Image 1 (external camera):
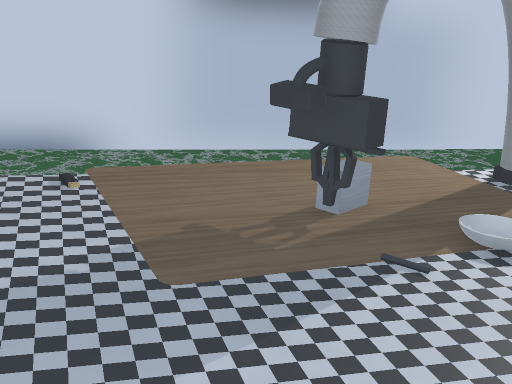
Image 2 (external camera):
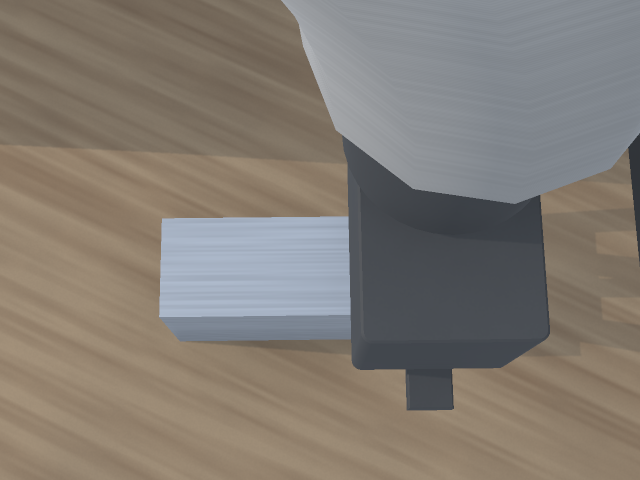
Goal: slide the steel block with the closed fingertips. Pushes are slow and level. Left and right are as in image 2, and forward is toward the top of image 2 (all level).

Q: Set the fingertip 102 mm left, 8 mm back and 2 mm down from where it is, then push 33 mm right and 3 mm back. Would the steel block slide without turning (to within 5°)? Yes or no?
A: Yes
